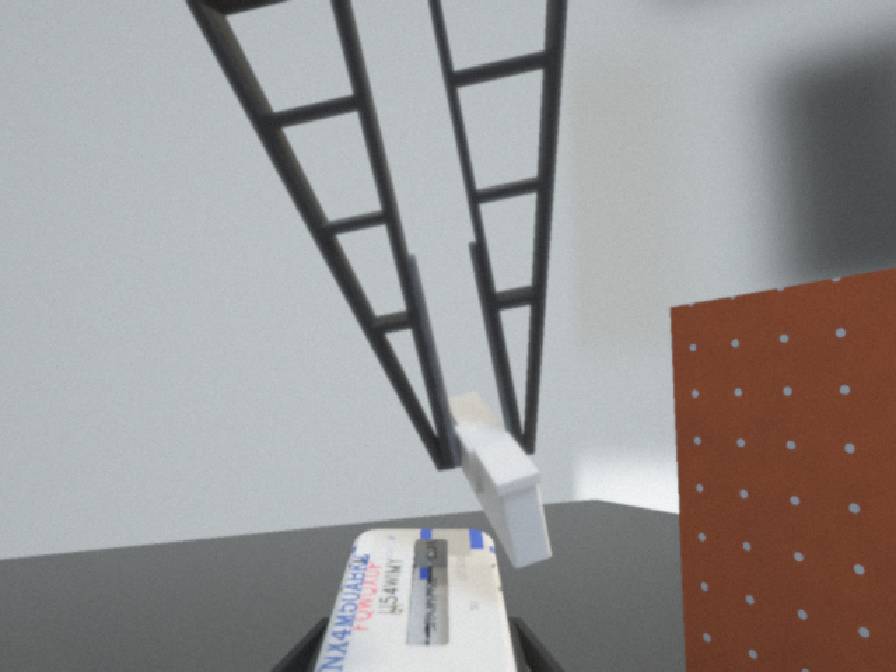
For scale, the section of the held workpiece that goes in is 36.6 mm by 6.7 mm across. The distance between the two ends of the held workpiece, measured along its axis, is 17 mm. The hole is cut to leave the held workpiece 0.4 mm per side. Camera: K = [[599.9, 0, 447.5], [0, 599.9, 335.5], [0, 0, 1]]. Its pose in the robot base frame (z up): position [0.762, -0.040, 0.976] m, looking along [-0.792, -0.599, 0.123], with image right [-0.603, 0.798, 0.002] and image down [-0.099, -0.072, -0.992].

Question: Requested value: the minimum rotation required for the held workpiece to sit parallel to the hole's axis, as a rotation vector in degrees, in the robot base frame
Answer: [-3, -15, 3]

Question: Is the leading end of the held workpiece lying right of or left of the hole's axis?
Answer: right

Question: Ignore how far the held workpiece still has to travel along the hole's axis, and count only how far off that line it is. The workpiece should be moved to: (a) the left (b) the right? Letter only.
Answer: a

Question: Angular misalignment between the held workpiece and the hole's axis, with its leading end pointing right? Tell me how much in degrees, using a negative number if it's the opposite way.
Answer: +12

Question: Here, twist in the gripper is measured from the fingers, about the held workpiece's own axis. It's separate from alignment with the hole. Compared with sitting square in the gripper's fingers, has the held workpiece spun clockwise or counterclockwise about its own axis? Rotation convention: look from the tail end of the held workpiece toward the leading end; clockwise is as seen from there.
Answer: counterclockwise

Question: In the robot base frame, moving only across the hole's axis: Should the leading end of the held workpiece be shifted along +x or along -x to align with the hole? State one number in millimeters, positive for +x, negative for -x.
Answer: +11.1

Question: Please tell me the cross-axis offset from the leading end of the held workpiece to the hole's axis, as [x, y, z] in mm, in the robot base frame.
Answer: [11.1, -9.1, -0.9]

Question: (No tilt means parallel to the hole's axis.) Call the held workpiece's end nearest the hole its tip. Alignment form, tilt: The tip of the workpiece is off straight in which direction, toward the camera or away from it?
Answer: The tip is off straight by 11° away from the camera.

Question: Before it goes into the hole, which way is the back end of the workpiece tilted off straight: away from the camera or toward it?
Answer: The back end is tilted 11° toward the camera.

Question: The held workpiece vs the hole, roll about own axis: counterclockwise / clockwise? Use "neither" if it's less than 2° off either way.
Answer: counterclockwise

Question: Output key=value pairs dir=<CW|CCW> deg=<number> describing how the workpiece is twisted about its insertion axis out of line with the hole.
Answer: dir=CCW deg=12

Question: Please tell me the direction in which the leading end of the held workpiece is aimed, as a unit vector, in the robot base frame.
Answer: [-0.45, -0.08, -0.89]

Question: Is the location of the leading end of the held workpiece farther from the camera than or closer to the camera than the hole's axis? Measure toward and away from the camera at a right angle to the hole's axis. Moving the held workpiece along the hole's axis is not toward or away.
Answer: farther

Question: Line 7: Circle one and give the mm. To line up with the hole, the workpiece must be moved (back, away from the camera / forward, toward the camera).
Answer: Forward, toward the camera, 3.9 mm
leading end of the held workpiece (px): (500, 507)
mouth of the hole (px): (429, 583)
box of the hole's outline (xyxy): [403, 539, 449, 646]
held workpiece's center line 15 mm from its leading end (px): (486, 440)
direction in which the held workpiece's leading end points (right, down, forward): [0.21, 0.93, 0.30]
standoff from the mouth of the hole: 14.1 mm
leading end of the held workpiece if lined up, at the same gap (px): (429, 514)
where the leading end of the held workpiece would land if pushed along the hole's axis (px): (499, 574)
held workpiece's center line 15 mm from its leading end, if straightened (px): (501, 433)
